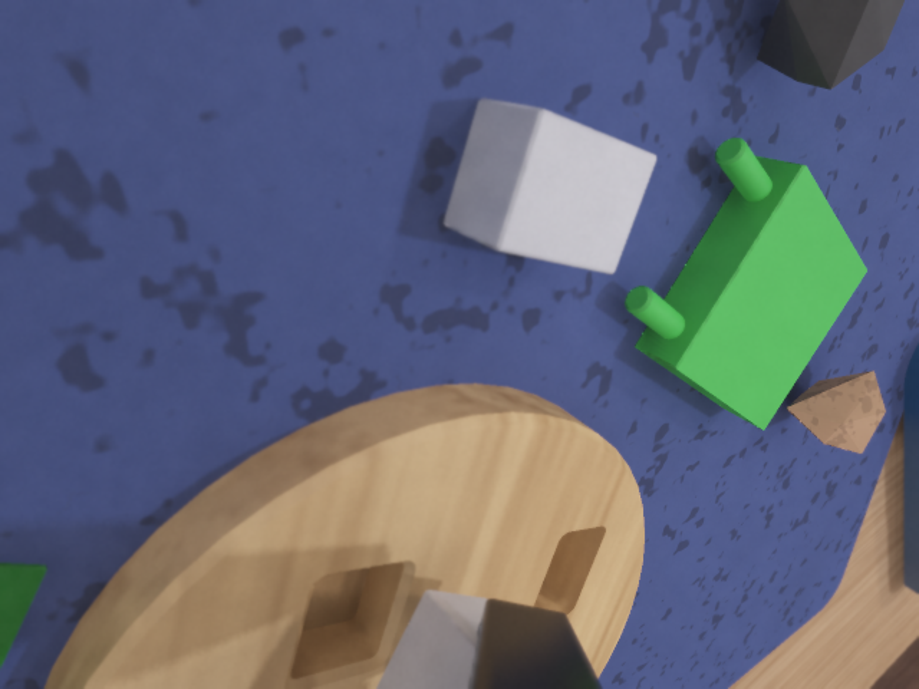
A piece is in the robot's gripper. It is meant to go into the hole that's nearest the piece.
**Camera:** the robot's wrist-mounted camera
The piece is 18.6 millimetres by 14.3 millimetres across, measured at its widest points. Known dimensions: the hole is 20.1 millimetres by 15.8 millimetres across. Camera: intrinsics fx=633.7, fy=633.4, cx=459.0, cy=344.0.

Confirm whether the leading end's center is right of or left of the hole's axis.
right
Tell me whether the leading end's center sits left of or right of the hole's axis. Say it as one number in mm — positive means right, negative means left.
8.6
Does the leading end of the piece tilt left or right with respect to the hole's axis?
left
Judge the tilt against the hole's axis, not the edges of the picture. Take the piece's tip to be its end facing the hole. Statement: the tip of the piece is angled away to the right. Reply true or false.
false
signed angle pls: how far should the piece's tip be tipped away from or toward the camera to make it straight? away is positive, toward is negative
-6°
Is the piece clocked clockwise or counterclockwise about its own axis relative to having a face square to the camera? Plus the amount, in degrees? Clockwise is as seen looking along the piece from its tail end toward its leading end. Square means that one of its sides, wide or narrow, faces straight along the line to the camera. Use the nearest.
31° counterclockwise
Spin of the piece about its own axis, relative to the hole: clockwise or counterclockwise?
clockwise
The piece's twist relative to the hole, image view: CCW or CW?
CW
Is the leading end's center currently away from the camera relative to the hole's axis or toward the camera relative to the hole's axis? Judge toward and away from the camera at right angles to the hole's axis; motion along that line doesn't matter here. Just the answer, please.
away
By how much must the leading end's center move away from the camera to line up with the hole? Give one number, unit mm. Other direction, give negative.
-5.9
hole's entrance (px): (352, 626)
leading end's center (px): (431, 644)
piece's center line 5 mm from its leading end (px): (448, 666)
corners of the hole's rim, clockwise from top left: (320, 582), (410, 566), (379, 663), (291, 688)
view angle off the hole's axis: 53°
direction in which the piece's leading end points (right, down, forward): [-0.55, -0.28, 0.79]
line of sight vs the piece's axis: 52°
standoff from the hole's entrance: 7.6 mm
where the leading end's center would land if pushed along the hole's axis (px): (408, 610)
